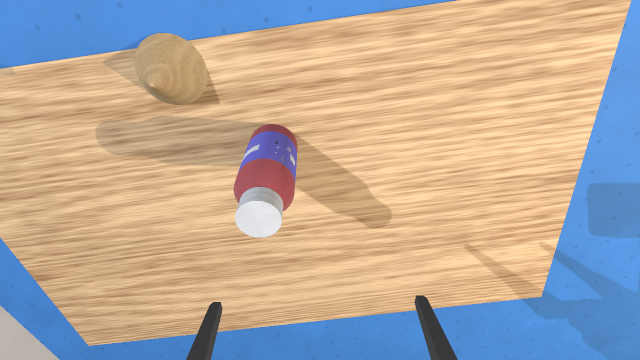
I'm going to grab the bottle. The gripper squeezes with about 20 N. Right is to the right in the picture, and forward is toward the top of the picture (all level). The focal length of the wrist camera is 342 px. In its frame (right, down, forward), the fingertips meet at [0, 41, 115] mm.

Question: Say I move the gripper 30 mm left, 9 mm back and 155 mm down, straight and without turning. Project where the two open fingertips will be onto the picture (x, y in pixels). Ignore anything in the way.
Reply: [228, 138] and [316, 136]

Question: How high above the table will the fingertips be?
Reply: 35 mm

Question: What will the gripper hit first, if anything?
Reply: Nothing
